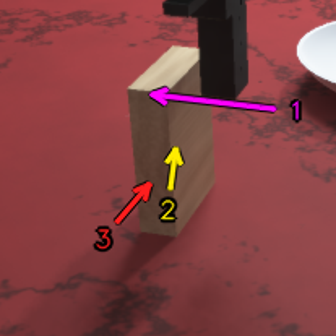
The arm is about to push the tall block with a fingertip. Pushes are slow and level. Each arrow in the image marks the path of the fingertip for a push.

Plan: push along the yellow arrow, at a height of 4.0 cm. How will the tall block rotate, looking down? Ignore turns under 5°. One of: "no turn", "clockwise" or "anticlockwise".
no turn

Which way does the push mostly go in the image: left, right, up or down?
up

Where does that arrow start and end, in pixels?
From (170, 188) to (175, 149)
